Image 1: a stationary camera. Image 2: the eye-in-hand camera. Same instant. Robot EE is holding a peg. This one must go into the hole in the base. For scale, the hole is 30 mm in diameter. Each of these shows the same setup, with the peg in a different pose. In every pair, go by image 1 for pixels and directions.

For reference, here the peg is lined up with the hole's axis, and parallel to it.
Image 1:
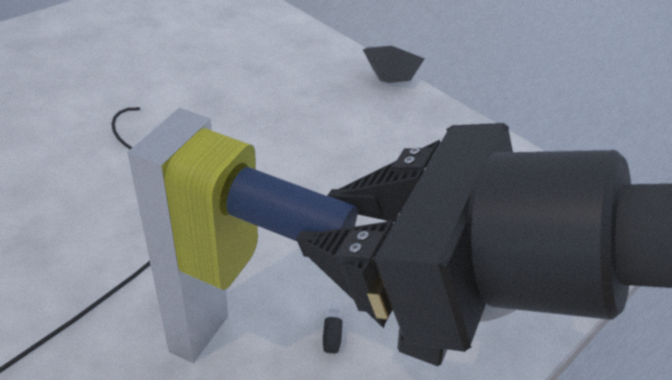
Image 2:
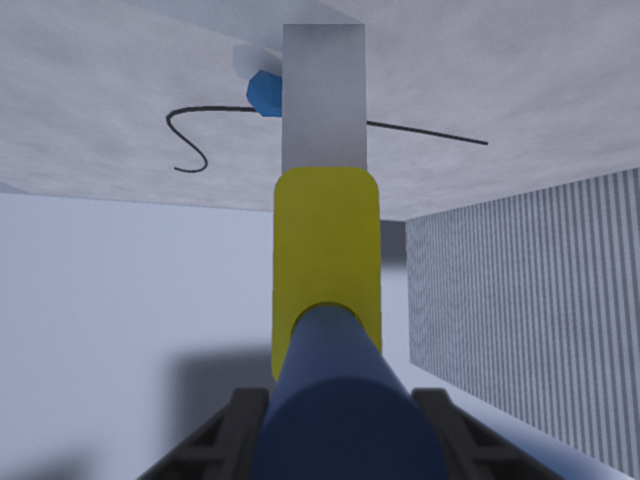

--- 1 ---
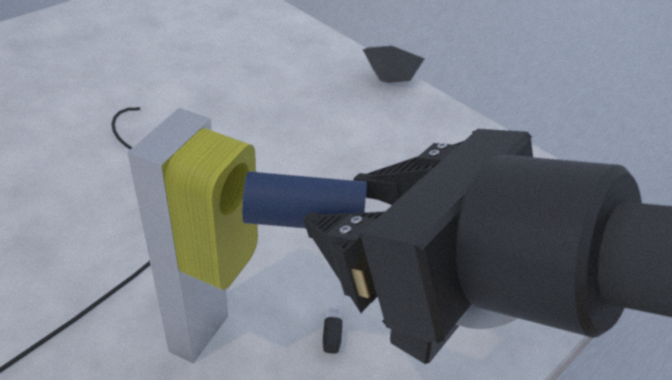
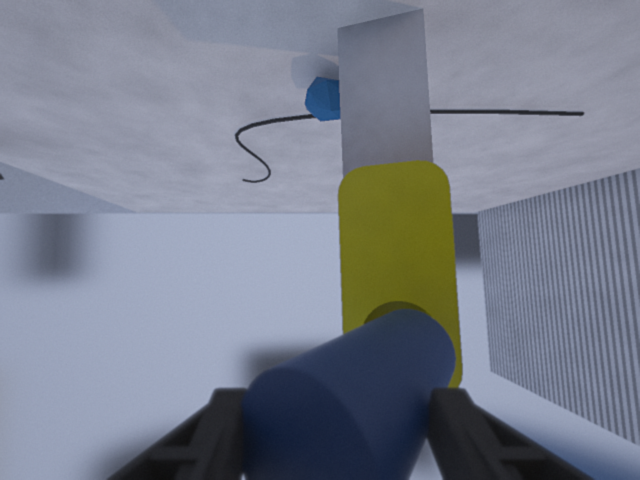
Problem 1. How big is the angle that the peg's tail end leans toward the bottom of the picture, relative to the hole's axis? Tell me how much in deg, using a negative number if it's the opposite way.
-16
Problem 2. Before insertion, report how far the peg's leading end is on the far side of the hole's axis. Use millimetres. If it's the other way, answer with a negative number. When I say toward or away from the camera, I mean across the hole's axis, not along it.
-2.1
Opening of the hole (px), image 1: (234, 189)
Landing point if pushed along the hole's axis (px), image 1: (232, 191)
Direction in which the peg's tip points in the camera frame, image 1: [-1.00, -0.09, -0.01]
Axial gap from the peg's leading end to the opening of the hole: 8.8 mm

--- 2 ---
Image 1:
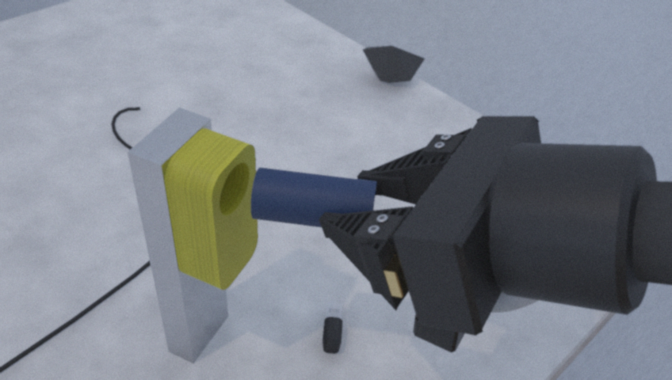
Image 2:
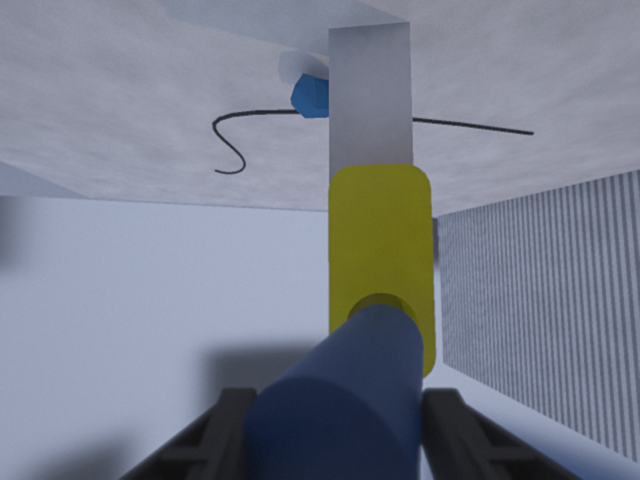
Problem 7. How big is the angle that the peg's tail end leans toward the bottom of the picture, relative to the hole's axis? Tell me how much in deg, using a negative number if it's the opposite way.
-14
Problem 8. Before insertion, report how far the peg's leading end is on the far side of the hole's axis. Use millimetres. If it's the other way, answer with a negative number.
0.2
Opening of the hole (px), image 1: (234, 189)
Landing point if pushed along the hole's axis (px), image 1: (236, 185)
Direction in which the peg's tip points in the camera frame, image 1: [-0.99, -0.12, 0.08]
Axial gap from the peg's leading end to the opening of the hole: 12.5 mm

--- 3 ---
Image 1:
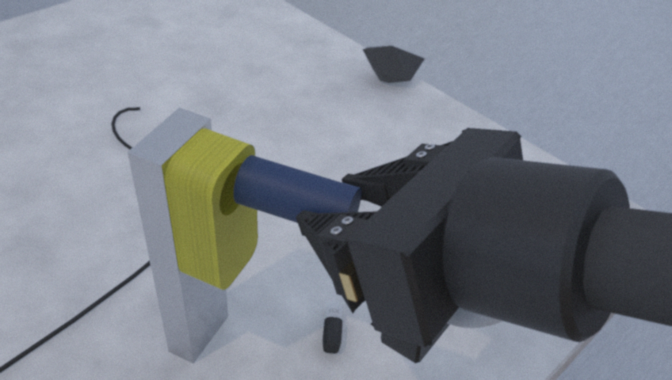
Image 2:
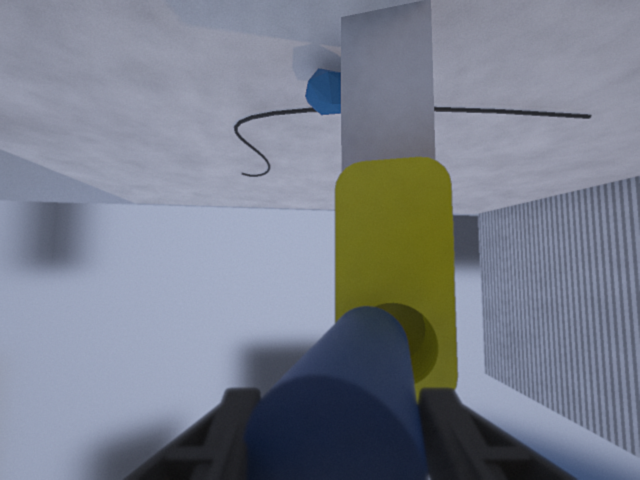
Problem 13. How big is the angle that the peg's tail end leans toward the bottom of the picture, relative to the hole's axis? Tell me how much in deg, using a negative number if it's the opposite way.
-3
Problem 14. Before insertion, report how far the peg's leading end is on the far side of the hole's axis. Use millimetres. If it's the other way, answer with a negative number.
6.0
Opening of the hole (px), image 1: (234, 189)
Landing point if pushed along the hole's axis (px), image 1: (243, 178)
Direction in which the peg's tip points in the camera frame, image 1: [-0.93, -0.29, 0.23]
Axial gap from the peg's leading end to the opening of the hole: 1.1 mm

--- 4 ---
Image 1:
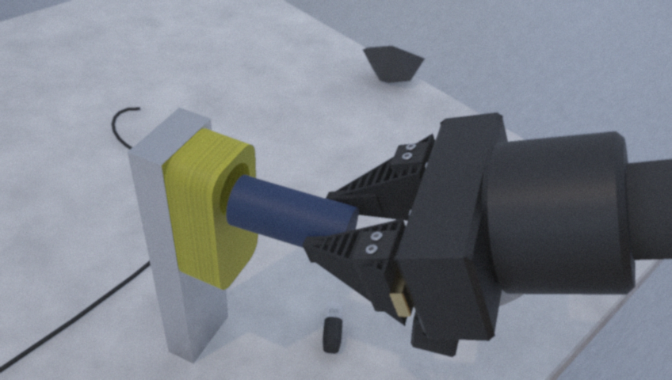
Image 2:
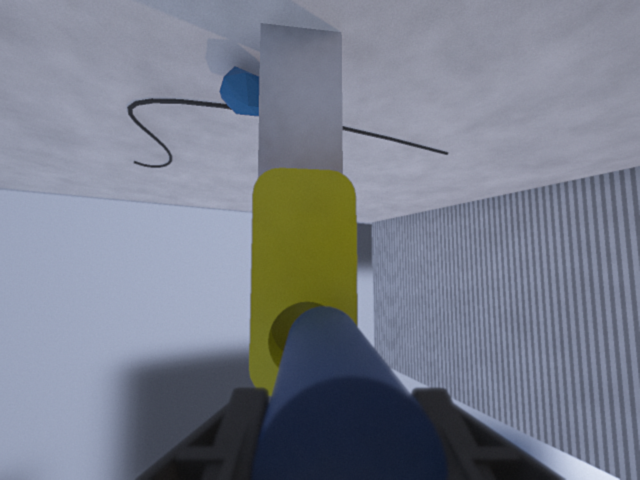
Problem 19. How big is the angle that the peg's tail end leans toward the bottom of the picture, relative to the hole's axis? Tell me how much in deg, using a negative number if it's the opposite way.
-4
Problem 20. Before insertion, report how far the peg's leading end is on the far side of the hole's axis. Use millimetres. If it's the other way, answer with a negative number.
-3.9
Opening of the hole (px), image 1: (234, 189)
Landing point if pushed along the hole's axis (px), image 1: (228, 196)
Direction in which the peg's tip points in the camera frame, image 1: [-0.94, -0.27, 0.21]
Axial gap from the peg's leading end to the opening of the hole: 5.9 mm

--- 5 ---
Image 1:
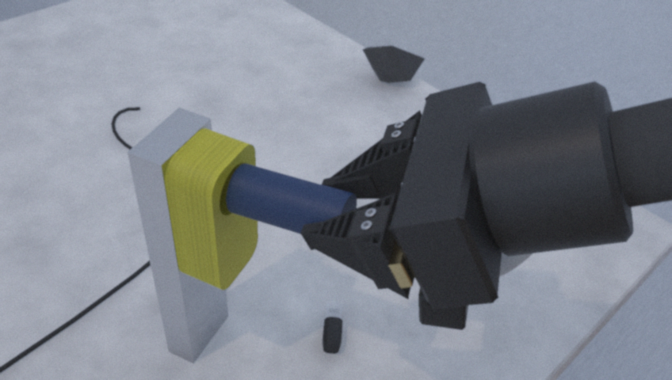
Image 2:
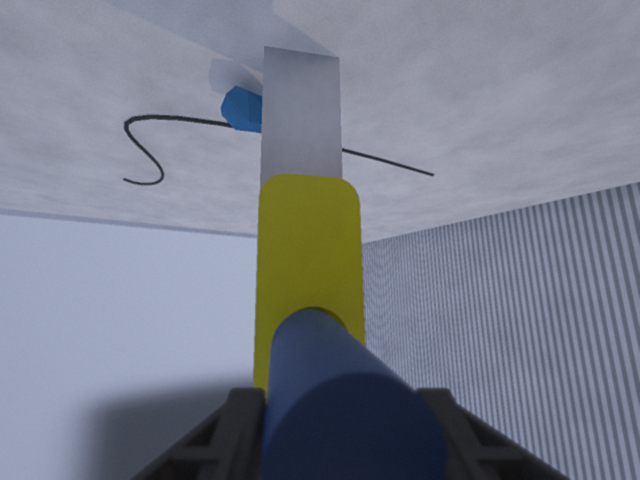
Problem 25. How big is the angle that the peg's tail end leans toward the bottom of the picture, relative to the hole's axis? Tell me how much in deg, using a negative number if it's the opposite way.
-4
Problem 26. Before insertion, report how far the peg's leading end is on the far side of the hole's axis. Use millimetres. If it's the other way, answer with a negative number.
1.7
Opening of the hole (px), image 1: (234, 189)
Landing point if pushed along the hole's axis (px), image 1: (237, 187)
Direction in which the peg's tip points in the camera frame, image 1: [-0.92, -0.26, 0.30]
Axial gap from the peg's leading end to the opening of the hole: 1.7 mm
